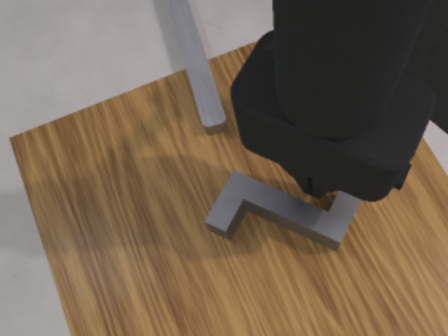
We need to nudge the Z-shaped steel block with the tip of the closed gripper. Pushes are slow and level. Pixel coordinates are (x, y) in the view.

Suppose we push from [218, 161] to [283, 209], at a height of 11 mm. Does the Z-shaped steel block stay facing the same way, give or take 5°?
Yes
